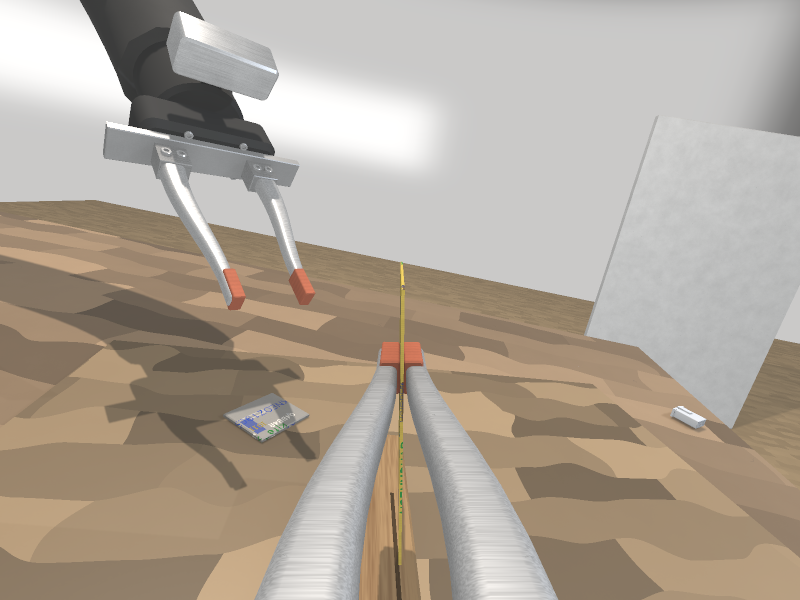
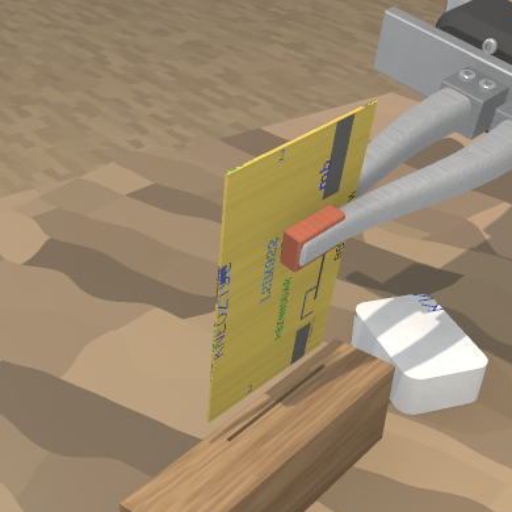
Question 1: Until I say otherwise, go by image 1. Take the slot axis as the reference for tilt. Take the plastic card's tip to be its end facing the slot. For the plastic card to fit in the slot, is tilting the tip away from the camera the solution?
Yes
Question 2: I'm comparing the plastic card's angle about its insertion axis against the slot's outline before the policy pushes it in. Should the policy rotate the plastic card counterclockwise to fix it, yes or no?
Yes.
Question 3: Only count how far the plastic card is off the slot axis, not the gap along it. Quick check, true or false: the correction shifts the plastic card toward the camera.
True
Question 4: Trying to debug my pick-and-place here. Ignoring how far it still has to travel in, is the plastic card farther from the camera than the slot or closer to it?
Farther
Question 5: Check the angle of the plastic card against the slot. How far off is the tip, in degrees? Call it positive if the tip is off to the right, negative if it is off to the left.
+10°
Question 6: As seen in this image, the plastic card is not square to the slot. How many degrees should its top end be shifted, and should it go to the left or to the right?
10 degrees, to the right
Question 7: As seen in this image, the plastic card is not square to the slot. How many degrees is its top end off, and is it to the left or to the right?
10 degrees, to the left
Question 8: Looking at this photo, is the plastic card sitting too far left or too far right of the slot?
It's sitting too far left.
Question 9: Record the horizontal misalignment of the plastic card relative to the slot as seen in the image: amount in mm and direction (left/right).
2.4 mm left
